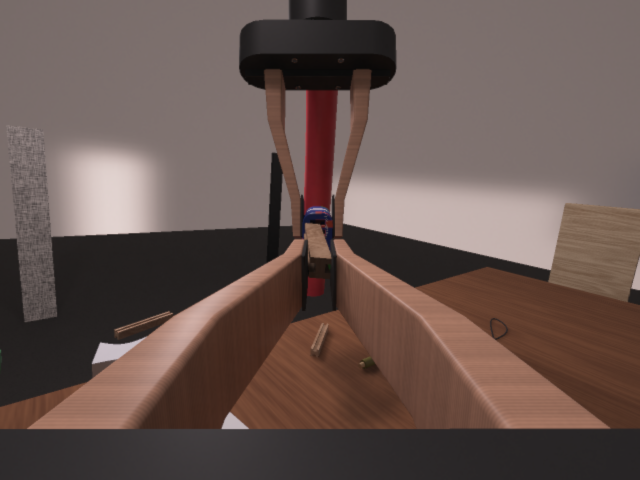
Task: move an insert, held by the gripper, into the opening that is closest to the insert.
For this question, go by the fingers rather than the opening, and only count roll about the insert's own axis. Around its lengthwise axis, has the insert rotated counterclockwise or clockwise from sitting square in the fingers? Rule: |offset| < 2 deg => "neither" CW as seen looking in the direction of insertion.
clockwise
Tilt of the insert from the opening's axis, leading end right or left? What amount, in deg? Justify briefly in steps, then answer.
Leading end at (311, 230)
50 mm back along its center line: (317, 253)
If it were straight, that would be at (309, 247)
The difference has a component of 7.2 px right
At about 1.92 px/mm, that's 7.2 / 1.92 = 3.8 mm
Its rear end leans asin(3.8 / 50) = 4° that way, so its leading end points left
Answer: 4 deg left
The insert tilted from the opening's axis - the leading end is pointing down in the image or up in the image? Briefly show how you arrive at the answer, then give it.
Leading end at (311, 230)
50 mm back along its center line: (317, 253)
If it were straight, that would be at (309, 247)
The difference has a component of 5.4 px down in the image
At about 1.87 px/mm, that's 5.4 / 1.87 = 2.9 mm
Its rear end leans asin(2.9 / 50) = 3° that way, so its leading end points up in the image
Answer: up
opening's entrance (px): (317, 227)
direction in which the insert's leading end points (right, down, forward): [-0.08, -0.24, 0.97]
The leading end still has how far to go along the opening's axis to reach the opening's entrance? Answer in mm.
Can't tell exactly from nearly end-on: about 10 to 33 mm. A look from the side would settle it.
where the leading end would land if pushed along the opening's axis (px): (312, 227)
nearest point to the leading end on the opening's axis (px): (317, 230)
